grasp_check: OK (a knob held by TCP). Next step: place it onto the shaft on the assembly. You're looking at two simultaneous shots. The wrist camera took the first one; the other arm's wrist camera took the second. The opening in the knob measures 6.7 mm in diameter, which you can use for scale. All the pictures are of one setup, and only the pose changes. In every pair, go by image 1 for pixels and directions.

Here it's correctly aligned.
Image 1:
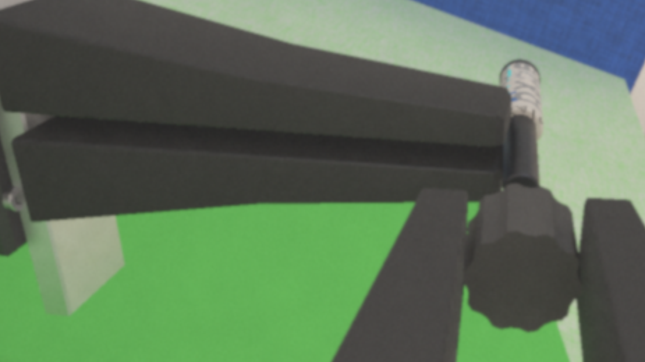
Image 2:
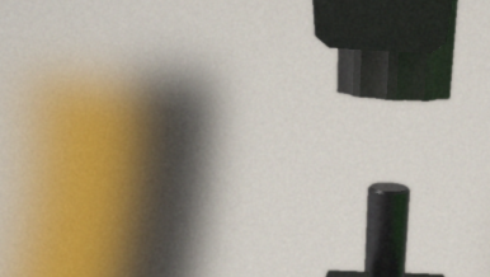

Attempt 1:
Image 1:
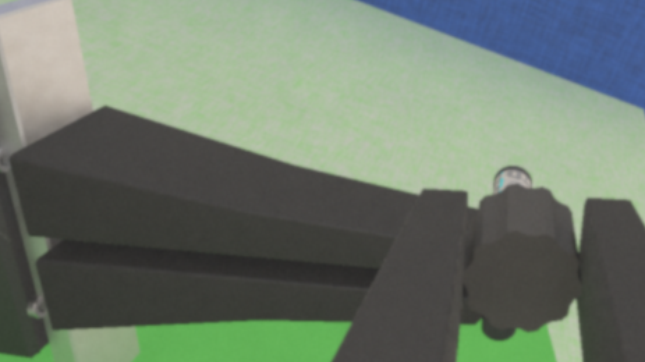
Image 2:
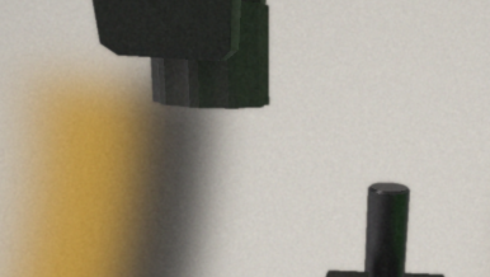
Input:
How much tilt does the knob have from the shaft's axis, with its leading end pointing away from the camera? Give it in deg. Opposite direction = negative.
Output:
0

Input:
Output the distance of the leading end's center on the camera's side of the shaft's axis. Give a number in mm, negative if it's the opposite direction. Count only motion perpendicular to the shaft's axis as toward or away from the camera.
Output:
26.2

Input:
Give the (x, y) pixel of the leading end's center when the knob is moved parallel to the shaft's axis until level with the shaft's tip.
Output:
(523, 199)

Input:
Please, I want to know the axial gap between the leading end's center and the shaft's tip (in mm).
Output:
10.6 mm

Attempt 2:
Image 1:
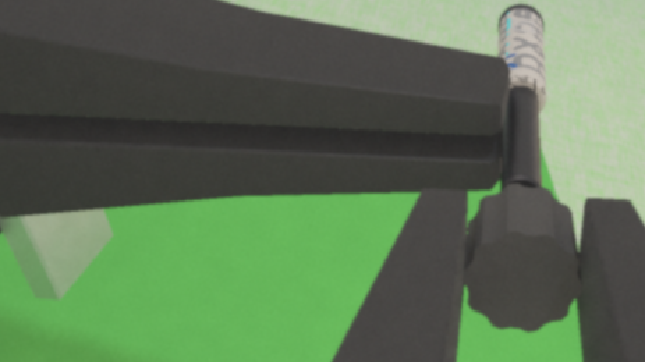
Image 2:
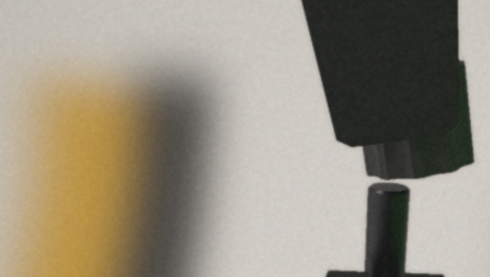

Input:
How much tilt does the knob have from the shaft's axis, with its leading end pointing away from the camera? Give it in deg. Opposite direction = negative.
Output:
11

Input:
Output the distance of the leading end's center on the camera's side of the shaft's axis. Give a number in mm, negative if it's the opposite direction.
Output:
-4.5

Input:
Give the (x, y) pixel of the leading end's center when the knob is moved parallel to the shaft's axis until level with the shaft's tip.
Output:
(521, 217)

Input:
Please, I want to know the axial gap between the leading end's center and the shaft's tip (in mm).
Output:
3.4 mm

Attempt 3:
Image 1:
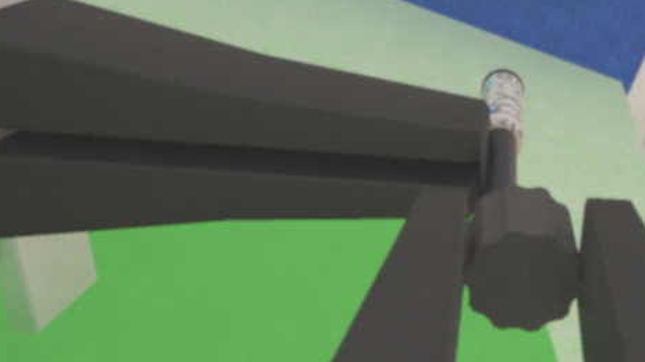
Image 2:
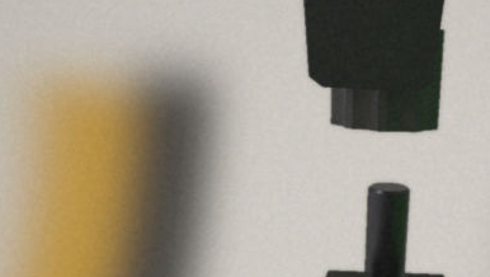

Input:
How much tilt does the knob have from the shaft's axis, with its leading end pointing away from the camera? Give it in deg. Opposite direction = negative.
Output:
0

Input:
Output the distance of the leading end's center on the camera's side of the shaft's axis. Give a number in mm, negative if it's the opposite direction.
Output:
0.8

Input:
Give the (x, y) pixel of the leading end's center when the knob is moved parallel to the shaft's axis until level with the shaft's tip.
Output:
(519, 205)

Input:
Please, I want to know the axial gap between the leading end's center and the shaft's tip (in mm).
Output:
8.5 mm

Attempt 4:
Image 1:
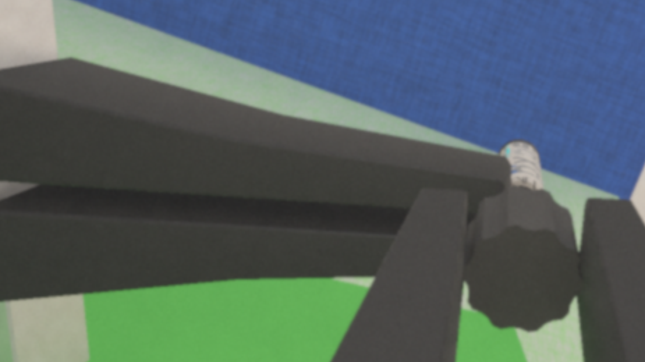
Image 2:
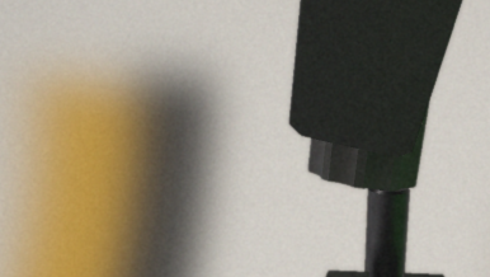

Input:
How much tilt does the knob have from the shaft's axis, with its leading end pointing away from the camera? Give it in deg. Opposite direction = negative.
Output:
-5

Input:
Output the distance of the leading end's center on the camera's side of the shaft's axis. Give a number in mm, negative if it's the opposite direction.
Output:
4.0

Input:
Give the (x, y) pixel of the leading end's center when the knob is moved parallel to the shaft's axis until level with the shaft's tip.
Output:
(521, 231)

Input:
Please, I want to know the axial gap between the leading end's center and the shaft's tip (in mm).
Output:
1.7 mm

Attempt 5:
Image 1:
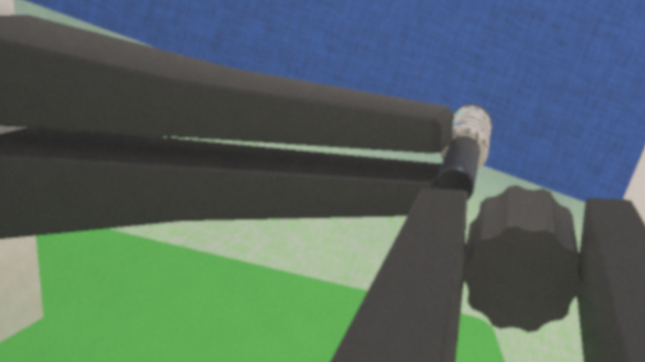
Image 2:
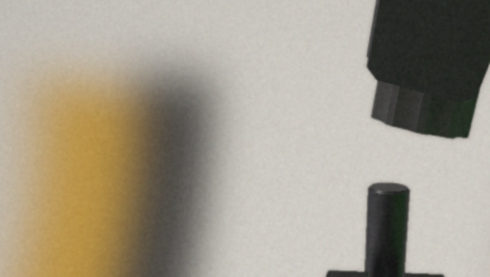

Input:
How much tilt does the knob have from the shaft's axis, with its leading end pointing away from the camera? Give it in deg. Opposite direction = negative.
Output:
-8

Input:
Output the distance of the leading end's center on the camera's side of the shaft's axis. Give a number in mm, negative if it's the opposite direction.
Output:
-4.6

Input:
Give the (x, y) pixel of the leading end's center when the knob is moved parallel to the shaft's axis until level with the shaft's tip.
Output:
(521, 220)

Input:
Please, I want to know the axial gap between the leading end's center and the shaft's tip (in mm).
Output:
7.5 mm
